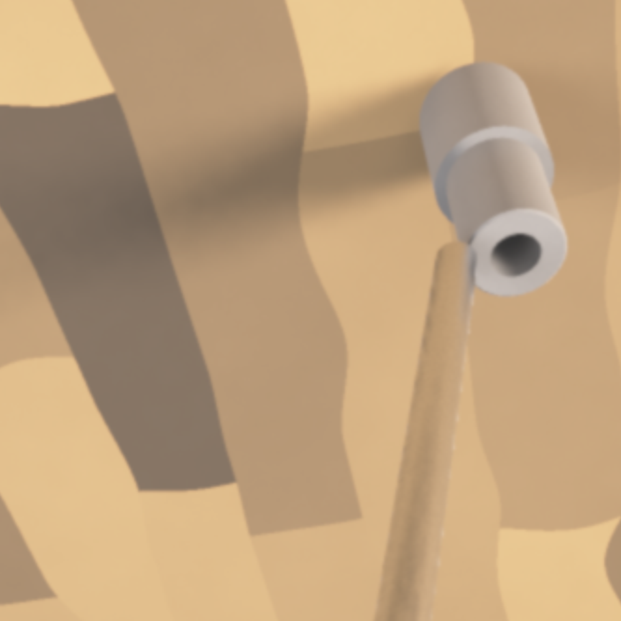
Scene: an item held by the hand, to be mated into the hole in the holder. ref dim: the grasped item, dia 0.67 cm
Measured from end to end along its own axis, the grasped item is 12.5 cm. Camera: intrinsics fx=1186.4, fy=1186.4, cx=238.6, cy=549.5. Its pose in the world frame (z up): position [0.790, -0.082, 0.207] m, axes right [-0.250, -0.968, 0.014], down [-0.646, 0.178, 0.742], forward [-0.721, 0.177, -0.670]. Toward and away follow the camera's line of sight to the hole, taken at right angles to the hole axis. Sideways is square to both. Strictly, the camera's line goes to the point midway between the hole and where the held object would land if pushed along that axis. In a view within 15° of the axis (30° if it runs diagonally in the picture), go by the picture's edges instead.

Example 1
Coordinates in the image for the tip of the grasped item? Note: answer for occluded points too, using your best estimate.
(456, 259)
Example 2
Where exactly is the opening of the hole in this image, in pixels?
(515, 255)
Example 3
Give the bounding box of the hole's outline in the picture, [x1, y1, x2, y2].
[490, 233, 541, 276]
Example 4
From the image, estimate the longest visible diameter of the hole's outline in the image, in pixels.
53
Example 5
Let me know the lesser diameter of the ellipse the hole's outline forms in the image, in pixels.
41
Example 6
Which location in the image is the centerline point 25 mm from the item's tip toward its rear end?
(442, 357)
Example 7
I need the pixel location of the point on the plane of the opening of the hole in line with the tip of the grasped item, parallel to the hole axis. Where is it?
(455, 253)
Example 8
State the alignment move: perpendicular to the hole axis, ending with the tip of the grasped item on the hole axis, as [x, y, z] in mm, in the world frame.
[-2.8, -9.4, 0.0]
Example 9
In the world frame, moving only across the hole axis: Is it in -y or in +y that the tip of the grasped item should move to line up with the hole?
-y
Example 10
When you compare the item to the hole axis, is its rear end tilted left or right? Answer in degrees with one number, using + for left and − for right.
12
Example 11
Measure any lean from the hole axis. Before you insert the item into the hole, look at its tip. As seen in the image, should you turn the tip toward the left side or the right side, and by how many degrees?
The left side, 12 degrees
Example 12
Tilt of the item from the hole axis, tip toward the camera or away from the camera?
away
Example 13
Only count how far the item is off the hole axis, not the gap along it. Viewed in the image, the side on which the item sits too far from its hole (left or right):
Left
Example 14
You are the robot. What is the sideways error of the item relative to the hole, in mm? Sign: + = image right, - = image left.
-9.0 mm
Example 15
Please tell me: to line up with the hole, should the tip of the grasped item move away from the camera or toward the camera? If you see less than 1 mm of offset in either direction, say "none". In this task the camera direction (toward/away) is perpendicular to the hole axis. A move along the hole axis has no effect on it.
away
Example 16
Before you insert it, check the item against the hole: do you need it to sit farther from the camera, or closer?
Farther
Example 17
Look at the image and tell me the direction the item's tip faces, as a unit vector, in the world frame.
[-0.06, -0.21, -0.98]
